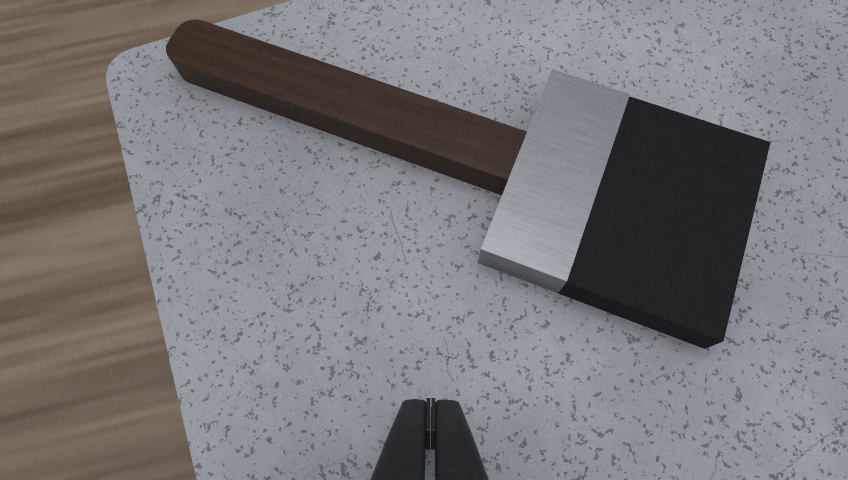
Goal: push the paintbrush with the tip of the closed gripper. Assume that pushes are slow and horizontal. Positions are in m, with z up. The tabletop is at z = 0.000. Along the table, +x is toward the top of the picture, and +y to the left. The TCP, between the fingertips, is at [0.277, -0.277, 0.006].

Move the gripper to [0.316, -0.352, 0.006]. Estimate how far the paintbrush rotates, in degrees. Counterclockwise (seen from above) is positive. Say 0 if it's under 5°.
12
